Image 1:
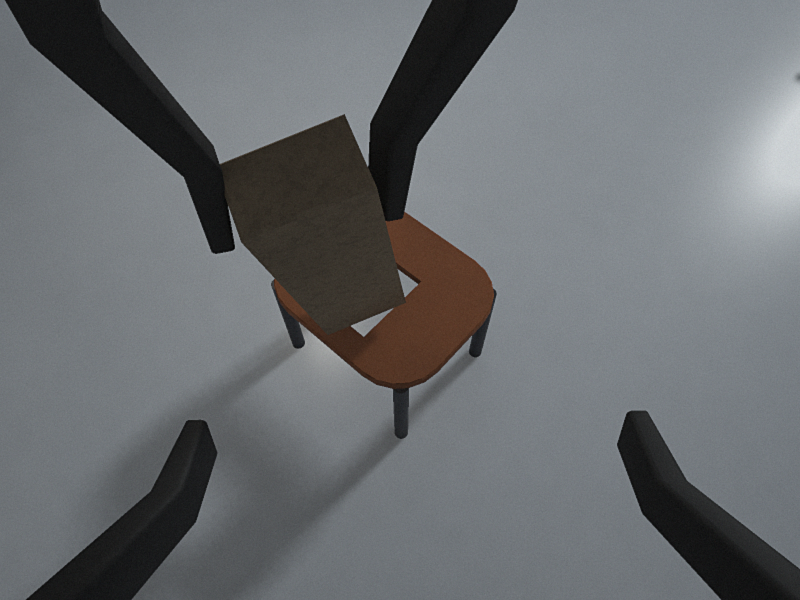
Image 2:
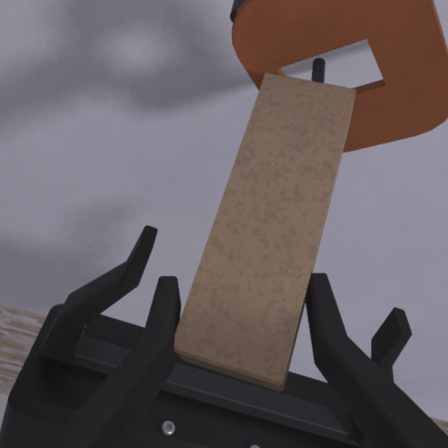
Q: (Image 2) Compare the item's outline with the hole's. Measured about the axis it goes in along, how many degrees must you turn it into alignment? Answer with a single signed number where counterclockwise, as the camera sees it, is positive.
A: +27 degrees
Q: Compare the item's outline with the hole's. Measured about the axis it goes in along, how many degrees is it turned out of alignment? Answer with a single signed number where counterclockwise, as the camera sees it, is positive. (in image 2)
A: -27 degrees
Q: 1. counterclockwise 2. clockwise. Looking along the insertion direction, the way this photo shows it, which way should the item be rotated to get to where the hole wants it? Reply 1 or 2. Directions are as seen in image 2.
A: 1
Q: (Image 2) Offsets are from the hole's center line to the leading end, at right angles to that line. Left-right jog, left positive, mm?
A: -5.9 mm
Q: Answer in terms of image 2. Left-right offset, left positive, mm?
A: 5.9 mm
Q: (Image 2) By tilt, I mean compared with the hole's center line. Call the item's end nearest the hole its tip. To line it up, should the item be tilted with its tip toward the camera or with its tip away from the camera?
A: Tilt it 12° with its tip away from the camera.
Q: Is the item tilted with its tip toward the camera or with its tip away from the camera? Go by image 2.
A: It's tilted 12° with its tip toward the camera.
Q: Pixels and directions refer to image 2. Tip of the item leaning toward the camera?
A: Yes
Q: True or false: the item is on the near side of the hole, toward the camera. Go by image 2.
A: False
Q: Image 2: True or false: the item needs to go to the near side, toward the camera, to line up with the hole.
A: True
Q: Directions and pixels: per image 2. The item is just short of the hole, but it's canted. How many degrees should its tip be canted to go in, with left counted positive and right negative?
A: +10°
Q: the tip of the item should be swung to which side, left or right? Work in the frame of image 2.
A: left
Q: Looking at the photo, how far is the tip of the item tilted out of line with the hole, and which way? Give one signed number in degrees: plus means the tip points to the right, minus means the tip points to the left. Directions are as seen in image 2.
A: 10°
